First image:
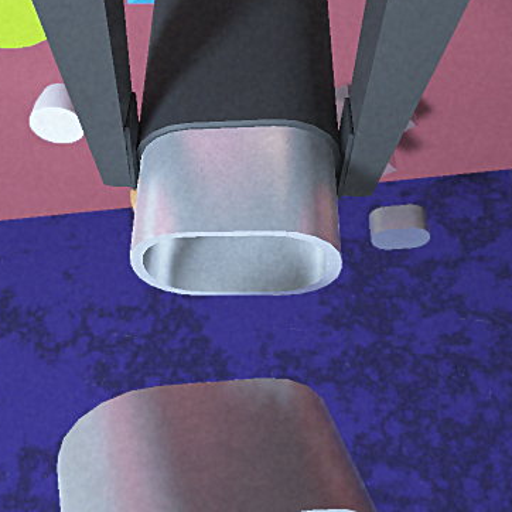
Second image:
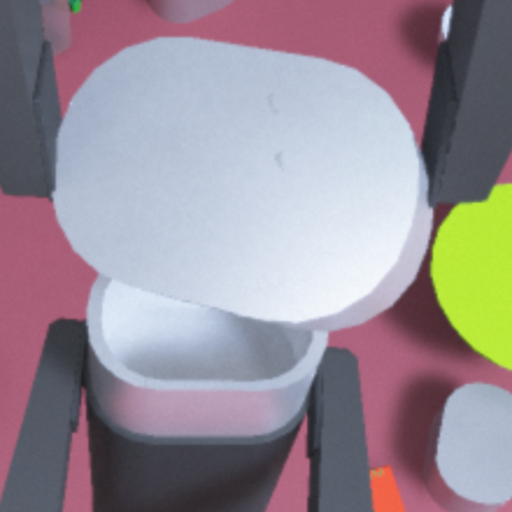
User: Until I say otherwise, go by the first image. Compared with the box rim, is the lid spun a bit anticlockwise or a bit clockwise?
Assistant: clockwise

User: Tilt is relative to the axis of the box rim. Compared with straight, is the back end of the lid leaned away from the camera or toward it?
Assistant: Toward the camera

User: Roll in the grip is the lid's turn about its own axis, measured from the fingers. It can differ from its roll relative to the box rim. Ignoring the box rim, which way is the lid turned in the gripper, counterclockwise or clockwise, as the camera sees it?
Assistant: It's turned clockwise in the gripper.

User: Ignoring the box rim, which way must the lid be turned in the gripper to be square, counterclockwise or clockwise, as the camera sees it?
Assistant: It must be turned counterclockwise in the gripper.

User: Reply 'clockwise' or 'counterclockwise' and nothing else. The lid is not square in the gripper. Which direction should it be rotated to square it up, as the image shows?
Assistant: counterclockwise

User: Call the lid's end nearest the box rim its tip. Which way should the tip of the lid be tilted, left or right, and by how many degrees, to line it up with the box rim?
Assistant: Right, 17 degrees

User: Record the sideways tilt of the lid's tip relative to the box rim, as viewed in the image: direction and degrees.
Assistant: Left, 17°

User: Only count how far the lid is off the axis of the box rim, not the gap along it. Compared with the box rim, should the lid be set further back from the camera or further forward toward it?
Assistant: Further forward

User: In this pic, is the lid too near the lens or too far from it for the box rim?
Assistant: Too far

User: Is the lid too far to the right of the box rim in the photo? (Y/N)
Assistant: N
